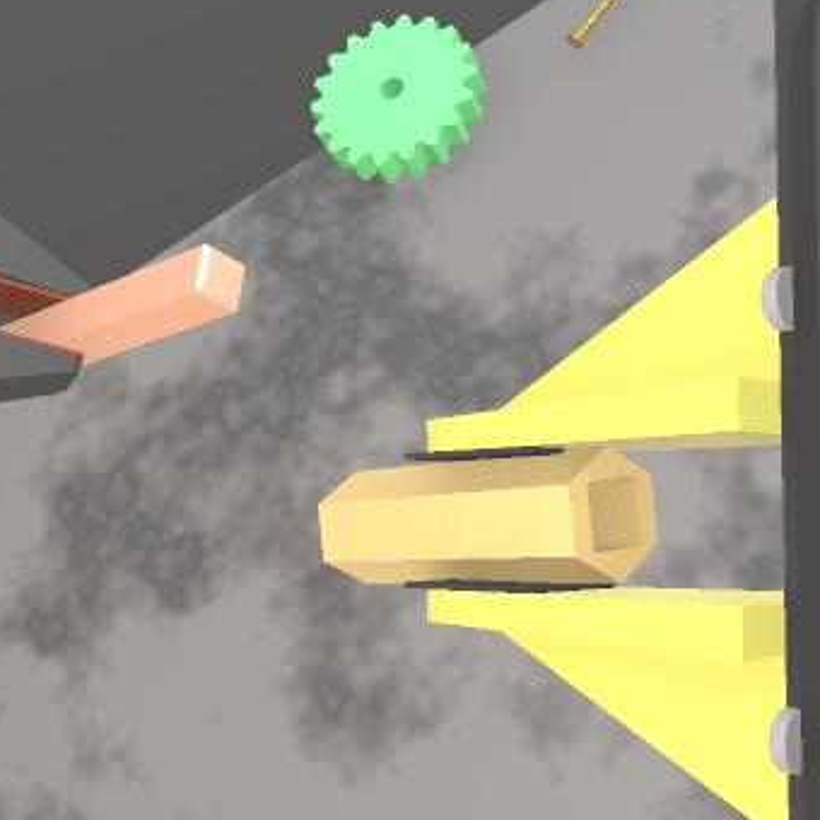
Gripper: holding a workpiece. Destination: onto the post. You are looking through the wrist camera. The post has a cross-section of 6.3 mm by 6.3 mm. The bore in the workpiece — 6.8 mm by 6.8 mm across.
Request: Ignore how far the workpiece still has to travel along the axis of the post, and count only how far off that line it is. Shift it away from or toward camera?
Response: Toward

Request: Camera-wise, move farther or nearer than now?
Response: Nearer

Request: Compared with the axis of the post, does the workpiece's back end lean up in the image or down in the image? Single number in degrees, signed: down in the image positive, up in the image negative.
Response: 2

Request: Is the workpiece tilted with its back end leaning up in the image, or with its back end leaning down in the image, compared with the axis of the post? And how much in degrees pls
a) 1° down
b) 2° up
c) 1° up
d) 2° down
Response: d

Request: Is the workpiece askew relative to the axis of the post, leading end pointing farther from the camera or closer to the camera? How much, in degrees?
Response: 10° farther

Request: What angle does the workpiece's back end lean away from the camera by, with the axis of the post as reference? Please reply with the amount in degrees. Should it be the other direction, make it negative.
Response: -10

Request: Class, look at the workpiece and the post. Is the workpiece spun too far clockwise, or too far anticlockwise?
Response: anticlockwise

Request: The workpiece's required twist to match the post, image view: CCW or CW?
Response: CW

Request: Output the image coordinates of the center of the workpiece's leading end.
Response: (359, 527)

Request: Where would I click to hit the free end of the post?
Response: (224, 276)

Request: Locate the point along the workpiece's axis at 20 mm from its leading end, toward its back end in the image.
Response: (467, 522)

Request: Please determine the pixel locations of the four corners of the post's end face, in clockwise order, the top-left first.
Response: (210, 246), (245, 266), (238, 306), (202, 287)

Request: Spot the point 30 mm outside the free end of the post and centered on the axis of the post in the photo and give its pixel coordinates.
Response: (412, 205)

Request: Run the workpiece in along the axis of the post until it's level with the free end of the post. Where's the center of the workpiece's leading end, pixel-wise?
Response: (335, 531)

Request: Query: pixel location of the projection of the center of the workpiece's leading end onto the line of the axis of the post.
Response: (247, 267)
